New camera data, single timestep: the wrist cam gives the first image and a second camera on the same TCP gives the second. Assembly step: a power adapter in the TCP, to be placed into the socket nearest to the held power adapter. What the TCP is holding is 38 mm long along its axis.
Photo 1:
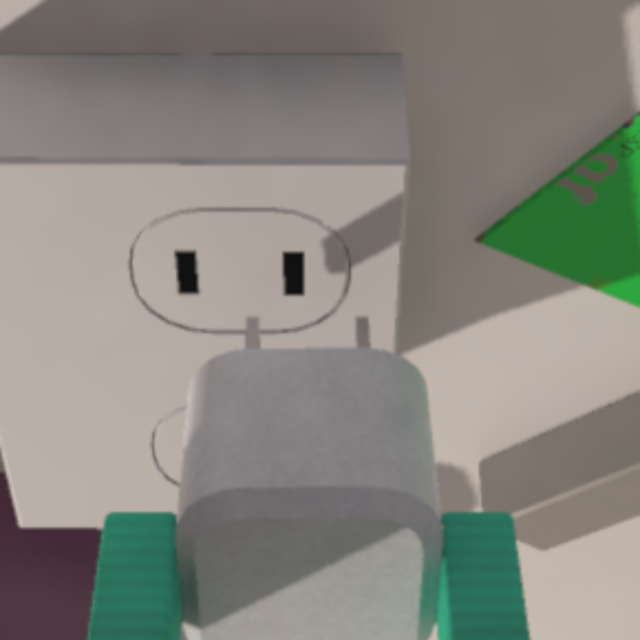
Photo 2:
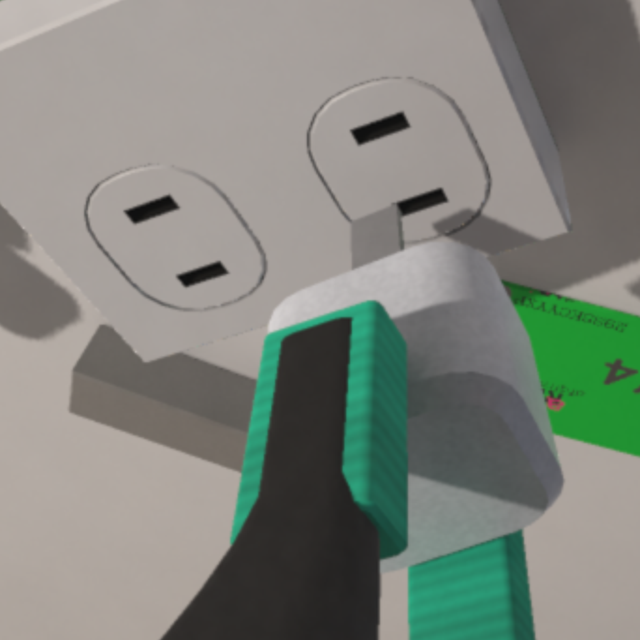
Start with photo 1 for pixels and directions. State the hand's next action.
Swing the power adapter's tail end 5.7° further from the camera, pivoting on its tip. Move the power adapter 8.2 mm to the left and 3.6 mm nearer to the camera. Then guide it straight in.
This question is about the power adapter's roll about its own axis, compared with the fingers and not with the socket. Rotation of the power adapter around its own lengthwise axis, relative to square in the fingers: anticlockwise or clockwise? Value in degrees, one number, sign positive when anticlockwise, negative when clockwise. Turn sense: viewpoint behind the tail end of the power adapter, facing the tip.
0.0
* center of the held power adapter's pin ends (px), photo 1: (307, 334)
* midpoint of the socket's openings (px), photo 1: (240, 273)
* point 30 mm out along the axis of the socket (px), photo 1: (228, 478)
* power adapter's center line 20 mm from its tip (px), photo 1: (308, 460)
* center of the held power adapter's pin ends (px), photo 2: (396, 250)
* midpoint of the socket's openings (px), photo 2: (400, 166)
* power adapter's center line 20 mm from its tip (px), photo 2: (405, 361)
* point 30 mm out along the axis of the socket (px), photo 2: (390, 334)
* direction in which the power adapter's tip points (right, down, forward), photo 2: [-0.10, -0.59, 0.80]
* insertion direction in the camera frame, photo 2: [-0.01, -0.62, 0.79]
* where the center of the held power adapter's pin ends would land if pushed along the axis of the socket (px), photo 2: (398, 220)
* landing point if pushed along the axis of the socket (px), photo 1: (307, 296)
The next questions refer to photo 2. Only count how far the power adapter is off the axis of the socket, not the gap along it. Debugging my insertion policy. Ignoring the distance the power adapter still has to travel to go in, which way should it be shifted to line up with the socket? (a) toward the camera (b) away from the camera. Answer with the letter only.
a
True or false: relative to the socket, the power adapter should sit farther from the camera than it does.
False
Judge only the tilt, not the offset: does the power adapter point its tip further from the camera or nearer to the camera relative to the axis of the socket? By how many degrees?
2.0° further
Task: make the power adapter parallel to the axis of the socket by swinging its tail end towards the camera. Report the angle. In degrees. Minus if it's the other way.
-2.0
